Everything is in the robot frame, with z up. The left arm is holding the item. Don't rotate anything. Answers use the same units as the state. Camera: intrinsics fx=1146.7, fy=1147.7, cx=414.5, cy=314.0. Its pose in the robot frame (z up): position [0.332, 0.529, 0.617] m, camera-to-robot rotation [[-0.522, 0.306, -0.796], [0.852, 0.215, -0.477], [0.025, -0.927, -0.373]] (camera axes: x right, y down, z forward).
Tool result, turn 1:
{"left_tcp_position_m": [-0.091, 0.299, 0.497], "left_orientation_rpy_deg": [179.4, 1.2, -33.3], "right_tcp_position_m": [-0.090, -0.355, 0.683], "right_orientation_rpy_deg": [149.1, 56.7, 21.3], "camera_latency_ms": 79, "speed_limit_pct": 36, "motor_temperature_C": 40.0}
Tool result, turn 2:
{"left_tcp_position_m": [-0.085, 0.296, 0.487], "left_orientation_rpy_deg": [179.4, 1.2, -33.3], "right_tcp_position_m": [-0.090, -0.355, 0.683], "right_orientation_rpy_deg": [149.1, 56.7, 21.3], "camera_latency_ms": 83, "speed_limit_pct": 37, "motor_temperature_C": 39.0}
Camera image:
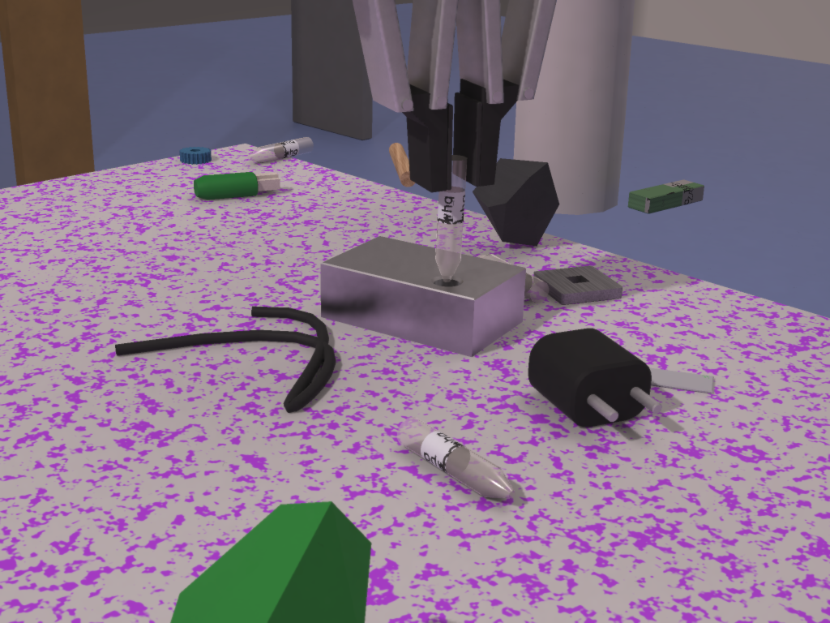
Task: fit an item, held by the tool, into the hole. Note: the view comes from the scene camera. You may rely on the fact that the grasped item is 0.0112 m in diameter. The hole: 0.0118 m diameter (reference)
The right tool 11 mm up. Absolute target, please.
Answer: [-0.090, -0.355, 0.694]

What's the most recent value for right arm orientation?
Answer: [149.1, 56.7, 21.3]
